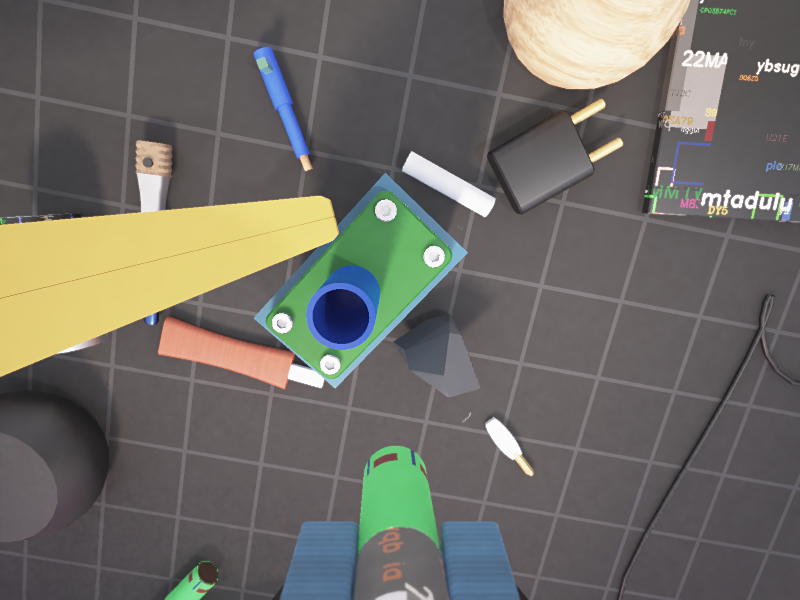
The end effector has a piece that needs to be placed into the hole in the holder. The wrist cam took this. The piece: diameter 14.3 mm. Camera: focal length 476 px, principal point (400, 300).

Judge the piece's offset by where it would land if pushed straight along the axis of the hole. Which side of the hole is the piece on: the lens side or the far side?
the far side
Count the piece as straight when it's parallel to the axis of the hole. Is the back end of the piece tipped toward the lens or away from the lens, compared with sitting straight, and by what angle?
Toward the lens, 5°
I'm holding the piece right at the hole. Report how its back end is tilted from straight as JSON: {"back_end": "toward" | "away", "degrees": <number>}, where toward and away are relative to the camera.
{"back_end": "toward", "degrees": 5}
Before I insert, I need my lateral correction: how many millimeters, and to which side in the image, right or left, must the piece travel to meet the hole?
19.9 mm, left
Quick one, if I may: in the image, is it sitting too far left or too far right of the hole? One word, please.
right
